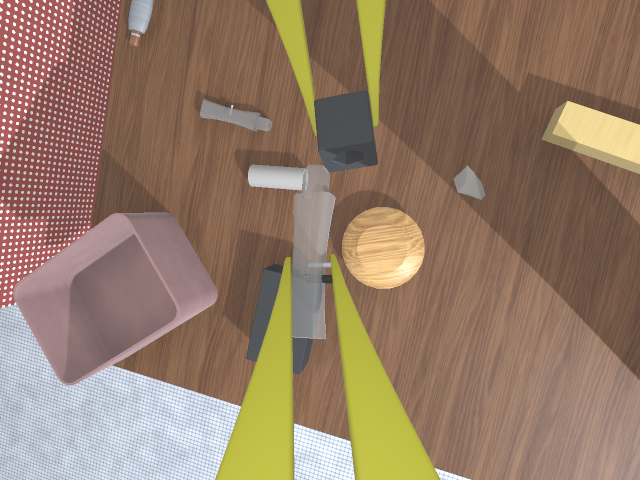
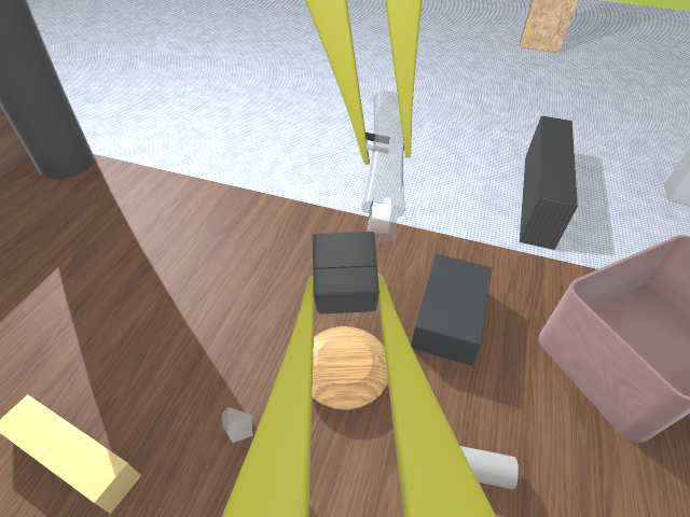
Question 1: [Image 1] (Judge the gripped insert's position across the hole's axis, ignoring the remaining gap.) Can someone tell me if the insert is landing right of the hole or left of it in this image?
It's landing left of it.
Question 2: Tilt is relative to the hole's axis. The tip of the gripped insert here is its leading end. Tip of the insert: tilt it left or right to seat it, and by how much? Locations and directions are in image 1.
Left by 8.8°
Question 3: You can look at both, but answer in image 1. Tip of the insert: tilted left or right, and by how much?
Right by 8.8°
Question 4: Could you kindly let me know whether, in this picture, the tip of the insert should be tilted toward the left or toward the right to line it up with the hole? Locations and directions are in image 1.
The tip should be tilted toward the left.
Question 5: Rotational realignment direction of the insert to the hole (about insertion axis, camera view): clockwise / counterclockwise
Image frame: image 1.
clockwise
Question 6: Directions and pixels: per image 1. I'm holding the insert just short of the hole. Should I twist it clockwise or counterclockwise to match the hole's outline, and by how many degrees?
Clockwise, 10.0 degrees.
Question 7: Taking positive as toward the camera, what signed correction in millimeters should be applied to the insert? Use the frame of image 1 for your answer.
+2 mm
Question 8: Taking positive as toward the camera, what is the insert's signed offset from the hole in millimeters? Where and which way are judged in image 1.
-2 mm
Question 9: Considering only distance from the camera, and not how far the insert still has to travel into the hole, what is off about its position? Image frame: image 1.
It is too far from the camera
